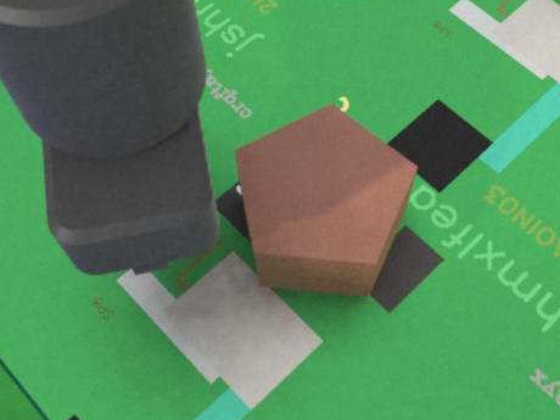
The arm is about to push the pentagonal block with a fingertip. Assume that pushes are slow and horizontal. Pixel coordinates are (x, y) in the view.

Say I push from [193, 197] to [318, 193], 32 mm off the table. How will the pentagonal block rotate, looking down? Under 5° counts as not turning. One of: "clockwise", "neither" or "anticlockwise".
neither

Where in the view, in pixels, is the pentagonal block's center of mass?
[322, 205]

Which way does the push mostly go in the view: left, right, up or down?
right
